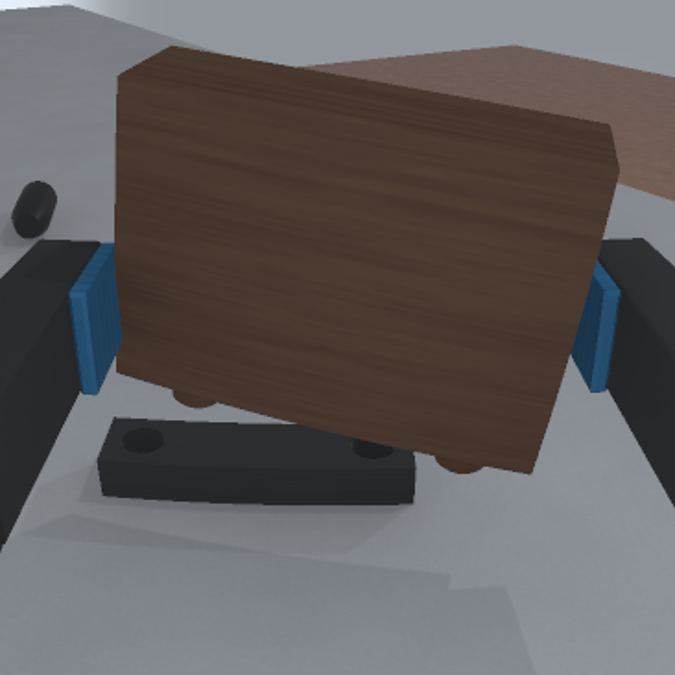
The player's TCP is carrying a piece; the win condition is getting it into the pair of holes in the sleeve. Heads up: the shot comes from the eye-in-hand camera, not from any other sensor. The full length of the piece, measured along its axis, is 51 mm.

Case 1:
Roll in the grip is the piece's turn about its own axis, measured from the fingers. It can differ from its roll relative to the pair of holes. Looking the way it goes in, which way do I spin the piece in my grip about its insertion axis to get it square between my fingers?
Counterclockwise
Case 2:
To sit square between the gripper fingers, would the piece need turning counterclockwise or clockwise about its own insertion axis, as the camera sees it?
Counterclockwise
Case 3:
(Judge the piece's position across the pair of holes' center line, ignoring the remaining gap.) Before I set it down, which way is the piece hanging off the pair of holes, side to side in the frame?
Right
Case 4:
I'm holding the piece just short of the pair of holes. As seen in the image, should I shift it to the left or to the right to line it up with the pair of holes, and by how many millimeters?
To the left, 10.9 mm
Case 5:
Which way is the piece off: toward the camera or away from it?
Toward the camera, 17.5 mm.
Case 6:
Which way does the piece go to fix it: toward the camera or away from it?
Away from the camera, 17.5 mm.
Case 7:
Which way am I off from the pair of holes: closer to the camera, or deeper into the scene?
Closer to the camera.
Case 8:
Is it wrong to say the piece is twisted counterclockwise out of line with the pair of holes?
Yes
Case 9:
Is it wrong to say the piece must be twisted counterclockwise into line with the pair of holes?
No
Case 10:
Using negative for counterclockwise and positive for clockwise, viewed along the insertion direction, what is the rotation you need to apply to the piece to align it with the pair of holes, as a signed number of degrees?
-14°
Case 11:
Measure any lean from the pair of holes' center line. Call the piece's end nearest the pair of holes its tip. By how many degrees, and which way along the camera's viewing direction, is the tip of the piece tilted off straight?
7° away from the camera
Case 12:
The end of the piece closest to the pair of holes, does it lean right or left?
It leans left.
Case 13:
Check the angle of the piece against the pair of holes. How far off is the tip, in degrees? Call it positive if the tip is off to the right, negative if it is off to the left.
-6°
